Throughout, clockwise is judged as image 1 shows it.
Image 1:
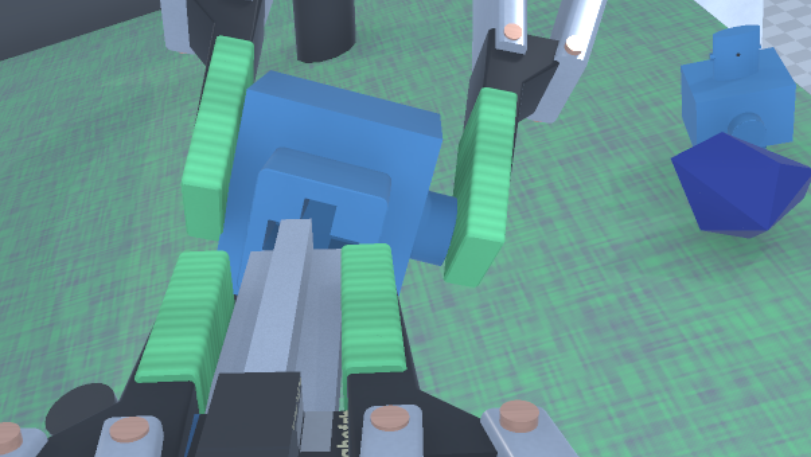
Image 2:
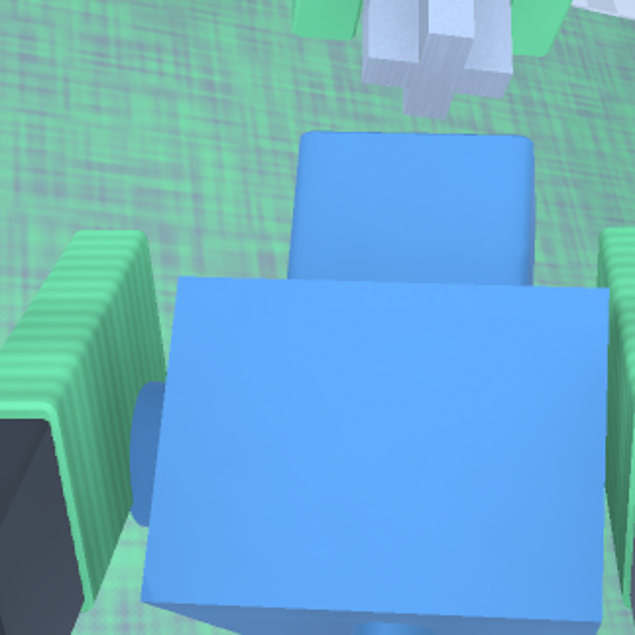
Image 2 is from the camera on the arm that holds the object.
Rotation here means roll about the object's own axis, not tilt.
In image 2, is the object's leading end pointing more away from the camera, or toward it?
Away

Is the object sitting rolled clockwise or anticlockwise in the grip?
Clockwise
